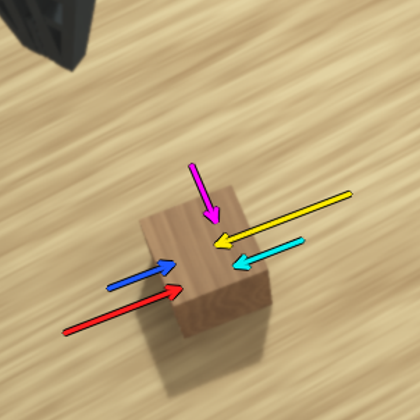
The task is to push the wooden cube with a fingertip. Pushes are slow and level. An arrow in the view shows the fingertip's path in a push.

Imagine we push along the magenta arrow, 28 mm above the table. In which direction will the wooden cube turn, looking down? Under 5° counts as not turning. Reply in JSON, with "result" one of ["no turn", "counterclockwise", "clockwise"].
{"result": "clockwise"}
